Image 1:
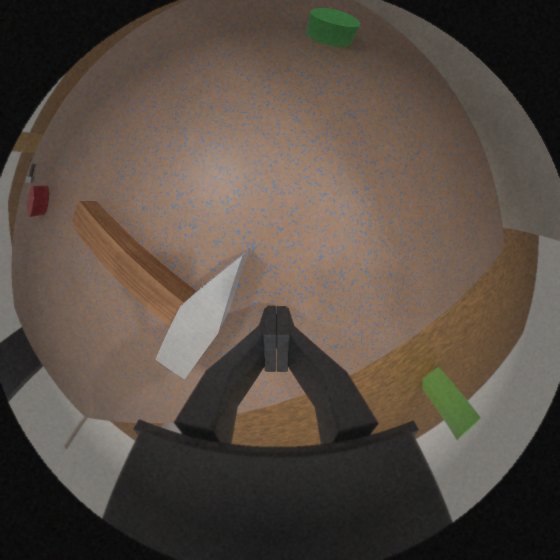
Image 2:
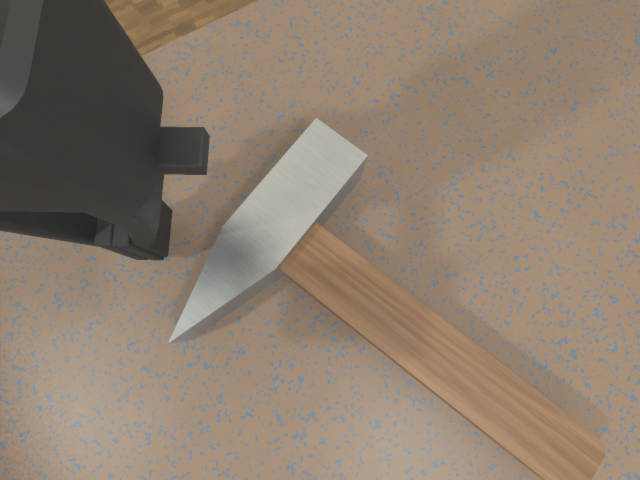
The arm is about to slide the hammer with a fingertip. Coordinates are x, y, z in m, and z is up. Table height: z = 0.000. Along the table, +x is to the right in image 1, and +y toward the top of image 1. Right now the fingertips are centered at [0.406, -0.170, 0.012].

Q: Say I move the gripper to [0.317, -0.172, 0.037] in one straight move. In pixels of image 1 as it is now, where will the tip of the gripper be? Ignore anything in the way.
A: [150, 335]

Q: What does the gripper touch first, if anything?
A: The hammer

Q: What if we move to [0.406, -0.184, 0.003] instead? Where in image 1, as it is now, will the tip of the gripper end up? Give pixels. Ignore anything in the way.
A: [276, 331]

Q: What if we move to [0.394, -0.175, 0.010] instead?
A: [259, 326]

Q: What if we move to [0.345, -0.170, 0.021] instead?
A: [190, 325]
